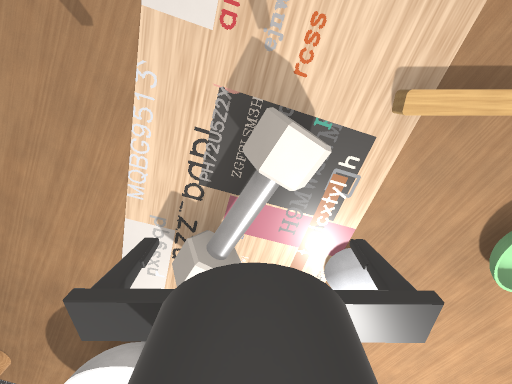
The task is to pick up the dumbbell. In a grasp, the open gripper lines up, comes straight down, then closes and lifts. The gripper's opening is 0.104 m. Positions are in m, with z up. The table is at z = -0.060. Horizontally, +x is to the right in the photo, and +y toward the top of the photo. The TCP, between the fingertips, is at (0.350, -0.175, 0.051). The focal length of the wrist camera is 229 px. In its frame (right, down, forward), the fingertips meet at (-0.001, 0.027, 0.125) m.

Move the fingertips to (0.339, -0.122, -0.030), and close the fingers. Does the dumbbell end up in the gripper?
No

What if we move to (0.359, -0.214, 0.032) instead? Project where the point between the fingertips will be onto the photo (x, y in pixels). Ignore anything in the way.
(268, 270)

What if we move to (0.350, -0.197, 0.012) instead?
(255, 233)
